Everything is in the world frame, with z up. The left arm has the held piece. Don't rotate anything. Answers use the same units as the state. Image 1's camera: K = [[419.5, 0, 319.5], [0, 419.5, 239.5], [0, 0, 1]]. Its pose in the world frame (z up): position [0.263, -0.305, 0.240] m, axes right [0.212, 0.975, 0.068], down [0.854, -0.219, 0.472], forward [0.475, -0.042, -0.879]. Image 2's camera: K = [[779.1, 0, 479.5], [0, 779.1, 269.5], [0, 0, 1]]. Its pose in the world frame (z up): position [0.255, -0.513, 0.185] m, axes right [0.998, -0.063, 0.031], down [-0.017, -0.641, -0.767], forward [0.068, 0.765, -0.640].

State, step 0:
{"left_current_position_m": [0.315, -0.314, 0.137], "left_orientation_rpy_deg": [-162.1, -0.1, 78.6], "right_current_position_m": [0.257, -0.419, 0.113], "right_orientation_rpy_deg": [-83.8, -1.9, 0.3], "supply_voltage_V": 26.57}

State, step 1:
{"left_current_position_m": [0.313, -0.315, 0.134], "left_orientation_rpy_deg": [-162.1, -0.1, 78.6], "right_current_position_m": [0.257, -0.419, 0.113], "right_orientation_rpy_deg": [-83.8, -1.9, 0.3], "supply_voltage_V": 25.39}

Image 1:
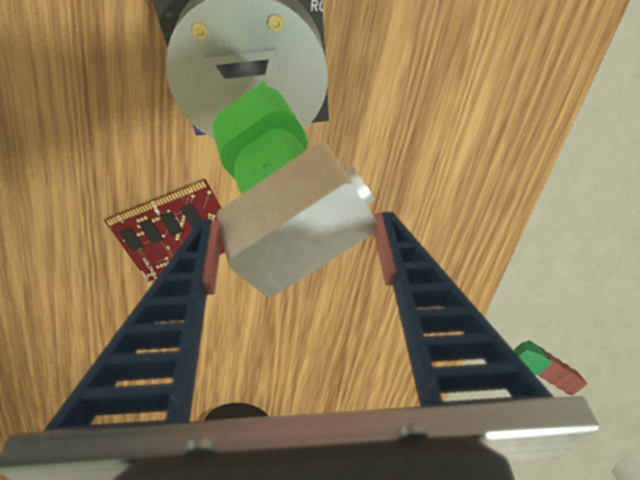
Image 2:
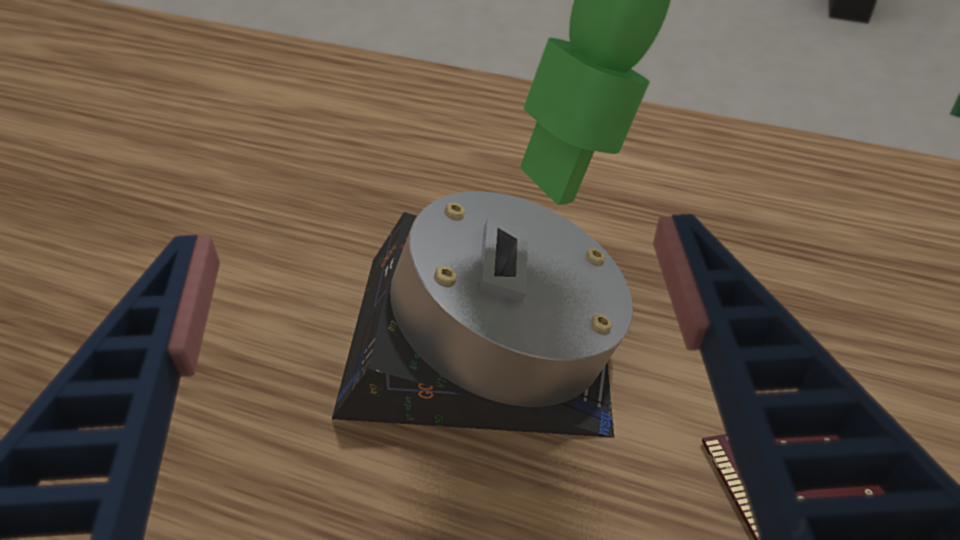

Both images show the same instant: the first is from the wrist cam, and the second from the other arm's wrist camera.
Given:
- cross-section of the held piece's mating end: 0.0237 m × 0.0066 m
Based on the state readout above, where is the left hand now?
[0.313, -0.315, 0.134]
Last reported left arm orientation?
[-162.1, -0.1, 78.6]
